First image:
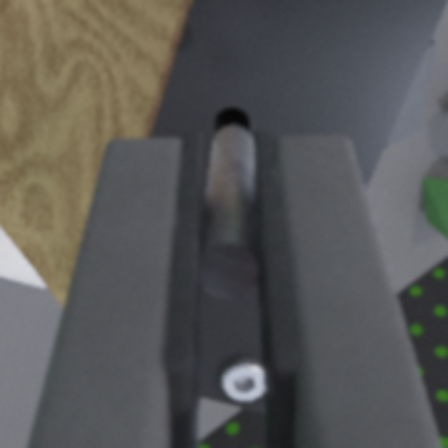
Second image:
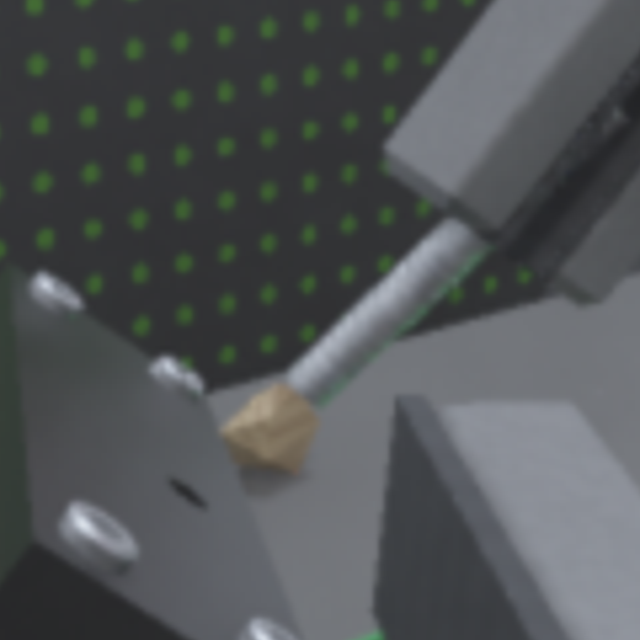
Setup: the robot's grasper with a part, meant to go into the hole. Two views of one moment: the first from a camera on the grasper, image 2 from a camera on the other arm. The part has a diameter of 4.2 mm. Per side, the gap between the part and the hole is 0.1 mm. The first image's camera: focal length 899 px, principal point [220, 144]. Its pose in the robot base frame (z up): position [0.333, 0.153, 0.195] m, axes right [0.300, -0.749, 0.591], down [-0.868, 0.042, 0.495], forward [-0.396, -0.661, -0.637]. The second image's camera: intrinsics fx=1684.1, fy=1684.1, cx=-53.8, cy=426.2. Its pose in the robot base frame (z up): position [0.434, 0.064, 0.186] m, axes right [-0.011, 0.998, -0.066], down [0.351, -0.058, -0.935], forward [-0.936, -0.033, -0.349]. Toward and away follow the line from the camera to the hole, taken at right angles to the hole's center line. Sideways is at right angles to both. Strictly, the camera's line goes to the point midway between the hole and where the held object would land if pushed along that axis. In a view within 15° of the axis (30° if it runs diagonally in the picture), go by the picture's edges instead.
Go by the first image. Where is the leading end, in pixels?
[233, 145]
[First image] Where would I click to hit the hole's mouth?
[232, 123]
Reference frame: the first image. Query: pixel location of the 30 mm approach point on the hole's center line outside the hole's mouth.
[235, 254]
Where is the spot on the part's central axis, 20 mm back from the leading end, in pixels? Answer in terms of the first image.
[230, 207]
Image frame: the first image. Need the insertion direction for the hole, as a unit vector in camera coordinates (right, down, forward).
[0.00, -0.41, 0.91]
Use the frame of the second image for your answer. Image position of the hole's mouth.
[188, 494]
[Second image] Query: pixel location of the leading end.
[304, 390]
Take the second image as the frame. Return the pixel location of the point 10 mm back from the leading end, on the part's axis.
[389, 310]
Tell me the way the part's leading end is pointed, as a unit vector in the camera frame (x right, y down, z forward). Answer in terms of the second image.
[-0.62, 0.66, 0.42]
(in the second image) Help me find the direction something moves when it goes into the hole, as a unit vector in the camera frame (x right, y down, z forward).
[-0.57, 0.77, 0.29]
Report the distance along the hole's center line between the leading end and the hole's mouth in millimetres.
14.3 mm
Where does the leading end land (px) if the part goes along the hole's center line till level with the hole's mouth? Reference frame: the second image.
[203, 515]
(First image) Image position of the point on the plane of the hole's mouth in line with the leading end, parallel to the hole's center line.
[231, 95]
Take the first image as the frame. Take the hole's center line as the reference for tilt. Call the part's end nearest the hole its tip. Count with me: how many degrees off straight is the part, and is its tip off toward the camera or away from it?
10 degrees, away from the camera.
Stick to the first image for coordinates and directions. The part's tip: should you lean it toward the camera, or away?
toward
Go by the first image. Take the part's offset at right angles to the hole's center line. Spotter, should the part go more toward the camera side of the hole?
No
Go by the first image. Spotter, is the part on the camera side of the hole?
Yes
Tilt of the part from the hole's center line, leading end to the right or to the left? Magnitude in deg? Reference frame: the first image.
1° right
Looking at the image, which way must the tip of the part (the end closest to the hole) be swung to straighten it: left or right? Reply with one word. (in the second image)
right
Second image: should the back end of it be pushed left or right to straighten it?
left
